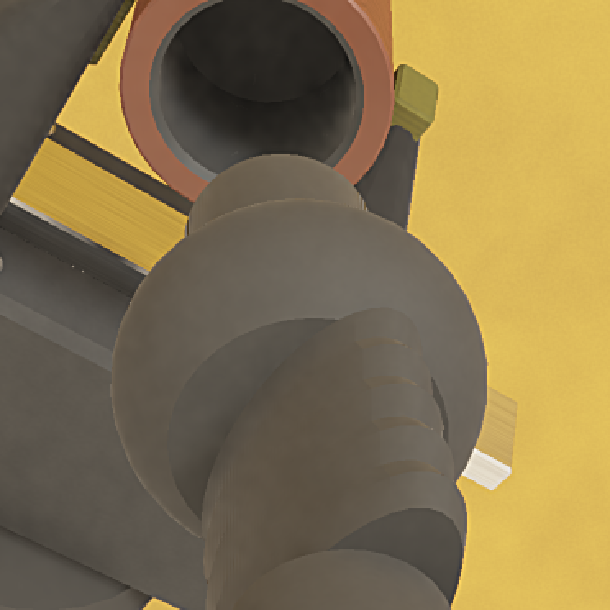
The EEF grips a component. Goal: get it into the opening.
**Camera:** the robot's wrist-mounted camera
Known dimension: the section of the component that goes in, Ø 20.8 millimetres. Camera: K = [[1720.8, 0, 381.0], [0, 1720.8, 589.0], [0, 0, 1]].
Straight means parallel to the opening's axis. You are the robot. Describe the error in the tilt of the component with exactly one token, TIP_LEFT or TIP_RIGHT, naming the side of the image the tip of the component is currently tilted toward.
TIP_LEFT
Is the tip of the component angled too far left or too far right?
Too far left
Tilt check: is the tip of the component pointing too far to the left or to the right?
left
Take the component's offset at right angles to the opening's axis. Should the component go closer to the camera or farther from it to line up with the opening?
Closer
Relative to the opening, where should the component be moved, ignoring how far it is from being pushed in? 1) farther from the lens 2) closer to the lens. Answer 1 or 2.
2
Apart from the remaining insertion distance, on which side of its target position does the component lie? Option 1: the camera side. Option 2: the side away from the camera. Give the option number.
2
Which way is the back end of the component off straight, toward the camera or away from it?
Toward the camera, by 4°.
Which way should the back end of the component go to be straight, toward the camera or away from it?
Away from the camera, by 4°.
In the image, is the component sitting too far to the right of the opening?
Yes
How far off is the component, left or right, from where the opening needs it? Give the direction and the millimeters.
3.7 mm right
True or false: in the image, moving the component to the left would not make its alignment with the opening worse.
True
